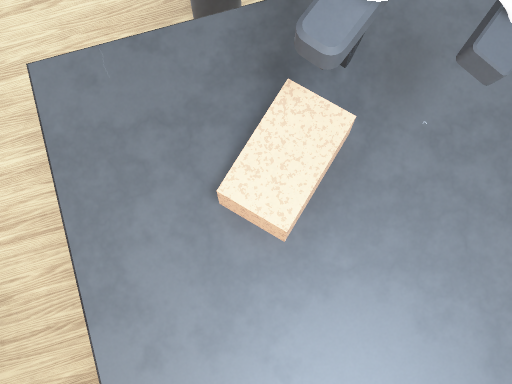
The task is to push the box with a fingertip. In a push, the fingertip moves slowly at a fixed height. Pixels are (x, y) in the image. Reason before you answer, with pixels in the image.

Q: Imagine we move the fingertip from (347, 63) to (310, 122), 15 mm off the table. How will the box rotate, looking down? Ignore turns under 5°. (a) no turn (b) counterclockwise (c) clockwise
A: Center of mass: (286, 160)
The line of the push goes through the center of mass.
That leaves almost no lever to turn it.
Answer: a
